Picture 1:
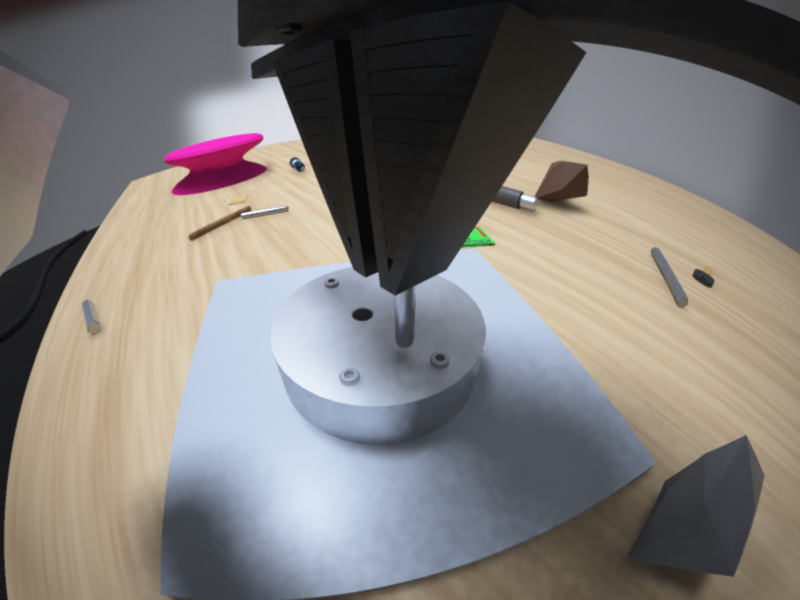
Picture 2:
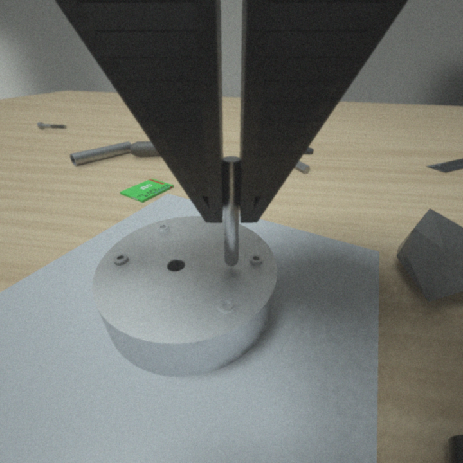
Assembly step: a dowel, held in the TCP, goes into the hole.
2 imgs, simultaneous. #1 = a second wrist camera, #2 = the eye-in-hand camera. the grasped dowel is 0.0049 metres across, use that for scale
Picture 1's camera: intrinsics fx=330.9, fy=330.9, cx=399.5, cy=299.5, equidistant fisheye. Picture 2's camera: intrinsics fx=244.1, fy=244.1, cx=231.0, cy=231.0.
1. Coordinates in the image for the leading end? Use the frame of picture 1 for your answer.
[404, 345]
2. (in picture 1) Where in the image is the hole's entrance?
[362, 314]
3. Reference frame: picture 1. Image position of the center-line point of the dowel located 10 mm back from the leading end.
[404, 314]
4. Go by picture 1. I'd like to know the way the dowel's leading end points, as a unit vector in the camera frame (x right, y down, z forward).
[0.00, 0.82, 0.57]
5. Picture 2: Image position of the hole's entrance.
[176, 265]
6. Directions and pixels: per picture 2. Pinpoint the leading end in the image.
[231, 264]
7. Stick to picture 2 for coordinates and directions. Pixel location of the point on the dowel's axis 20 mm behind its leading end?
[231, 215]
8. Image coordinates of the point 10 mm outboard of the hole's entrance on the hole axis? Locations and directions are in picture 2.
[172, 242]
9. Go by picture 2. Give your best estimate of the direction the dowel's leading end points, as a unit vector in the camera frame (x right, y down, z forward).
[0.00, 0.82, 0.57]
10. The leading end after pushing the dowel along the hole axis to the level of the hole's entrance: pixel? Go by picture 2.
[231, 268]
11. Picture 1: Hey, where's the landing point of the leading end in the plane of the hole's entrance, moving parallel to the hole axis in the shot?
[404, 350]
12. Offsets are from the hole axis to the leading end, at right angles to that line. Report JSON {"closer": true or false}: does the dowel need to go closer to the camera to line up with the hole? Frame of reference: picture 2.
{"closer": false}
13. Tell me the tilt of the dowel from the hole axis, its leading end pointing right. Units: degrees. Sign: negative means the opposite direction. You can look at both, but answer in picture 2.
1
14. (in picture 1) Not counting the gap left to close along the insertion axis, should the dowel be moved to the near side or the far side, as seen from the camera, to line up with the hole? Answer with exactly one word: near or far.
far
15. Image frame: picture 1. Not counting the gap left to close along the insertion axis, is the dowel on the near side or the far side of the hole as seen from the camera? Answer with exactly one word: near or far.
near
